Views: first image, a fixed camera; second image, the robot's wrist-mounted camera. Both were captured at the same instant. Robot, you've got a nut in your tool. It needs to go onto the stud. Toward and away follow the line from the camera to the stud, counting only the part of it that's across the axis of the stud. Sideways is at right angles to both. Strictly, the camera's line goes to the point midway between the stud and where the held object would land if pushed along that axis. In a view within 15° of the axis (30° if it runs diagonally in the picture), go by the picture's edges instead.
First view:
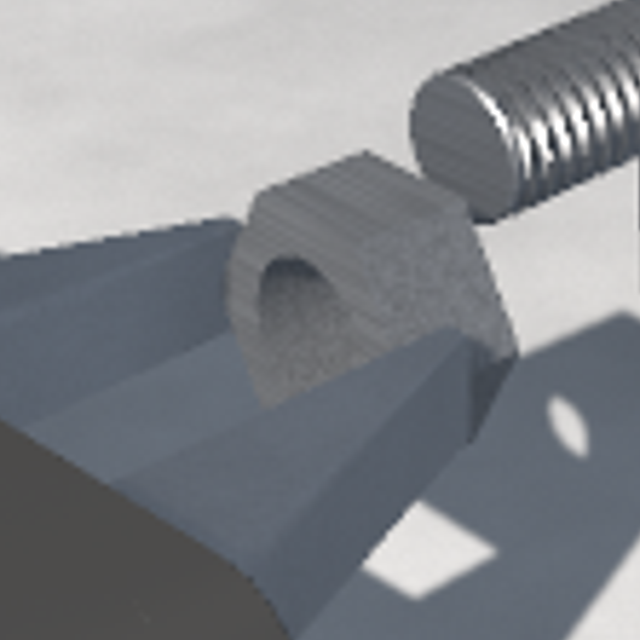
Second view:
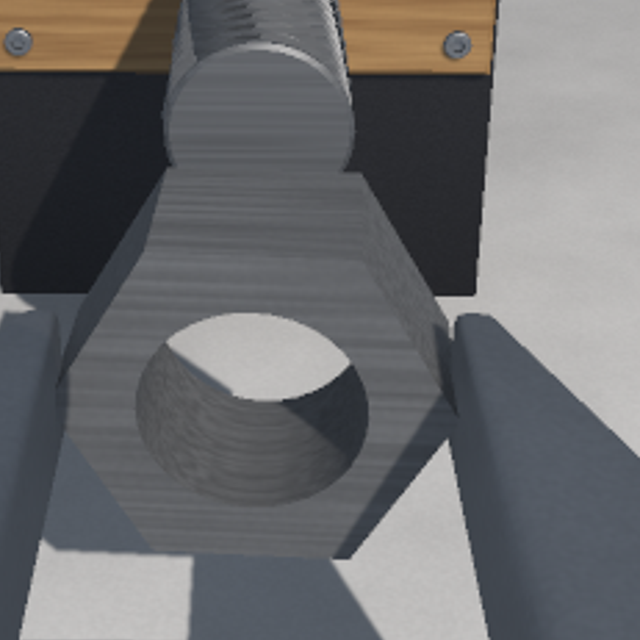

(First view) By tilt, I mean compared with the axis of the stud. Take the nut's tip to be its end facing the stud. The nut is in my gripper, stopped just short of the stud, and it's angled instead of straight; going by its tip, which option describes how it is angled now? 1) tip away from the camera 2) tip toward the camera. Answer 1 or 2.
2

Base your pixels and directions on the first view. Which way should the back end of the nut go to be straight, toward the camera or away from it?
Toward the camera, by 3.0°.

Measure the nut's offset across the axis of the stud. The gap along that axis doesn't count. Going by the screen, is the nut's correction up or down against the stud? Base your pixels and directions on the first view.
The correction is up on the screen.

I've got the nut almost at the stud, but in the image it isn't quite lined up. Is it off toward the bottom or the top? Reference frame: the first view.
bottom

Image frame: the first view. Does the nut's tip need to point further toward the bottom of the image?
No

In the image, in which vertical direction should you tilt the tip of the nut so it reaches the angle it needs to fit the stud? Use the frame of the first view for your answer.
Up

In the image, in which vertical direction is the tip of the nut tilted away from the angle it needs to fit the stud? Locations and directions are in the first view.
Down

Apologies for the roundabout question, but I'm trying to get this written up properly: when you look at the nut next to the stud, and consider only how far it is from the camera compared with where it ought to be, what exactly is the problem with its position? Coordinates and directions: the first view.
It's too far from the camera

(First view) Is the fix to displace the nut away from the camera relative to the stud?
No
